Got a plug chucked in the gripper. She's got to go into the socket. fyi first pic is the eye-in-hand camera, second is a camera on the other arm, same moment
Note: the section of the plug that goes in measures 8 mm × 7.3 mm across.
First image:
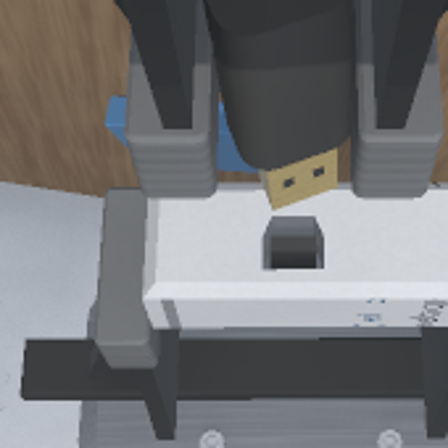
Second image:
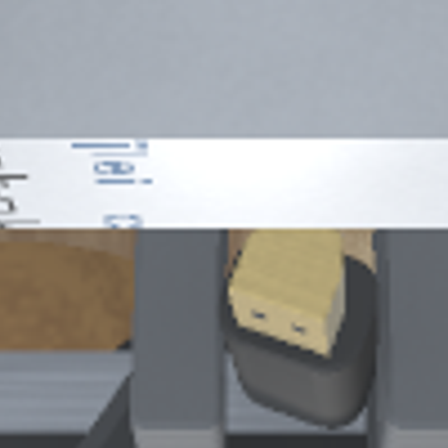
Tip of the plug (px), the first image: (294, 173)
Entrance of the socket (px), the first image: (293, 242)
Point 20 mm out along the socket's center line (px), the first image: (294, 187)
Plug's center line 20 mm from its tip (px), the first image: (284, 83)
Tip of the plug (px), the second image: (291, 261)
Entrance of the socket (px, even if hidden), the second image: (295, 134)
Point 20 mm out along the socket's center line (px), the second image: (292, 241)
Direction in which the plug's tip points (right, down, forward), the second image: [-0.05, -0.39, -0.92]
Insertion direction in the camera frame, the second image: [0.00, -0.47, -0.88]
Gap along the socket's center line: 24.3 mm
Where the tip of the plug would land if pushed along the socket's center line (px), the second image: (295, 135)
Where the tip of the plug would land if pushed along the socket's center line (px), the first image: (293, 242)

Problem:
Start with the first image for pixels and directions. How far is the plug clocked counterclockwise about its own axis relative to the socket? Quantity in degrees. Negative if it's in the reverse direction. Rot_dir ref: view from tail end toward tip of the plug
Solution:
20

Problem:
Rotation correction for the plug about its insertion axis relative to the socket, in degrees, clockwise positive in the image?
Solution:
+20

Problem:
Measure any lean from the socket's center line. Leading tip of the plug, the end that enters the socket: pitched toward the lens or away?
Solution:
Toward the lens

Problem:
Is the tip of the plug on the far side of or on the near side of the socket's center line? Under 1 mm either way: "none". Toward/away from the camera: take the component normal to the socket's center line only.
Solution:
none

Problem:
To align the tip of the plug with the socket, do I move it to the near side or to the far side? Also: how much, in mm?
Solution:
0.0 mm

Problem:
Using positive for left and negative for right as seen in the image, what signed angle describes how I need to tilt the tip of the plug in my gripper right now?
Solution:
3°
